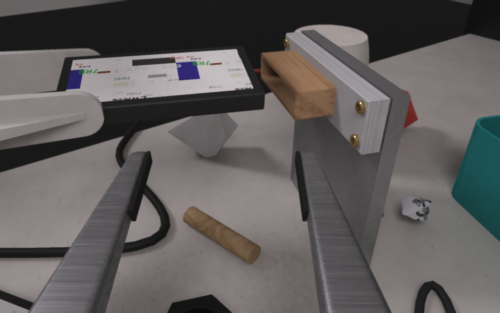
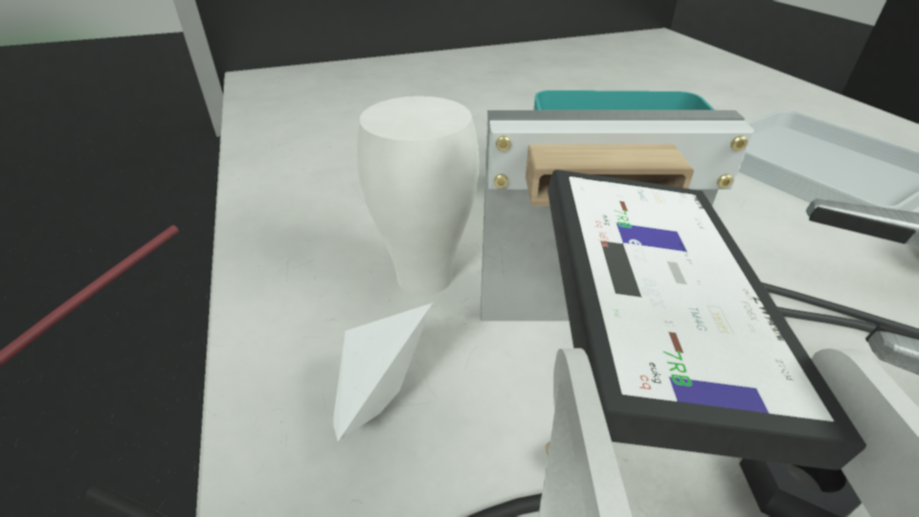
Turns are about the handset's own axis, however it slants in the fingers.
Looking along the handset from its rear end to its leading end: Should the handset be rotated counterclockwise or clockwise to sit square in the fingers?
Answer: counterclockwise

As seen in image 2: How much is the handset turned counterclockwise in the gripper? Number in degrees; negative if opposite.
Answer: -8
